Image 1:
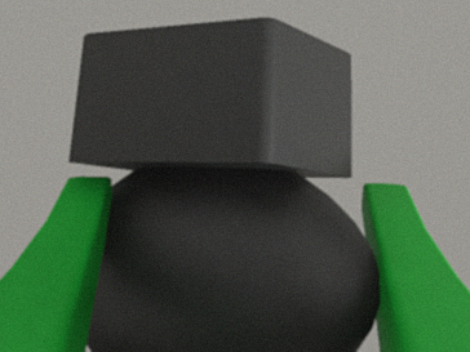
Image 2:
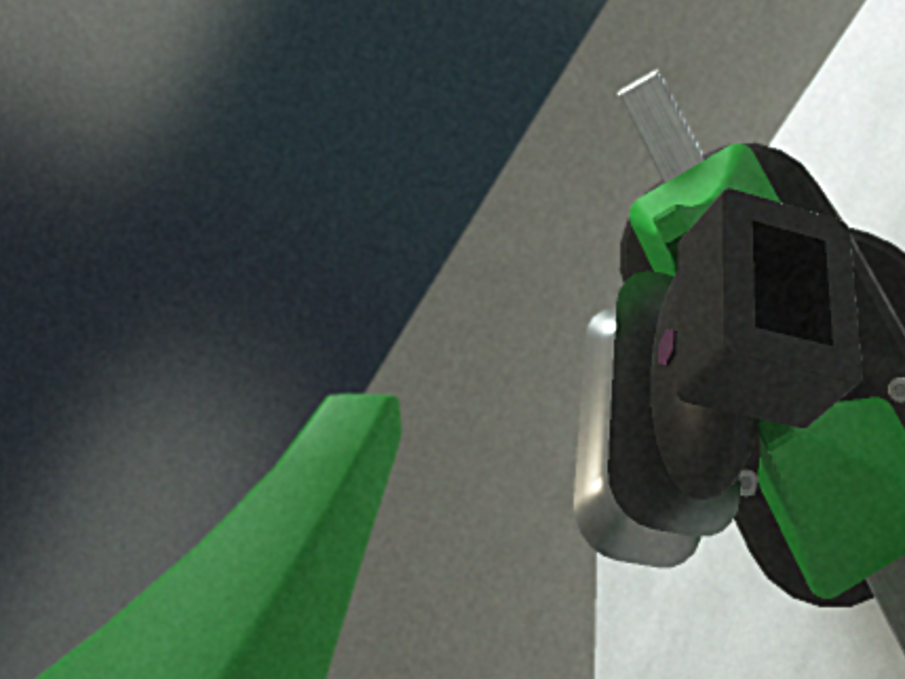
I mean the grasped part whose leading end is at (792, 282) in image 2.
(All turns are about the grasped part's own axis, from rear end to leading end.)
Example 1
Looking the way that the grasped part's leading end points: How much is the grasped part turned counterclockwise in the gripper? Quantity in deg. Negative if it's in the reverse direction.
30.9
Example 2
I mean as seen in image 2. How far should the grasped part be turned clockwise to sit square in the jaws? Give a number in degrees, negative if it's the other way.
-30.9
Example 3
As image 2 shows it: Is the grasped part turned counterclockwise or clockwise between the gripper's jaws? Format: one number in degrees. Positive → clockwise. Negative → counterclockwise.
30.9
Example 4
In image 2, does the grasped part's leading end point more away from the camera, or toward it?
toward
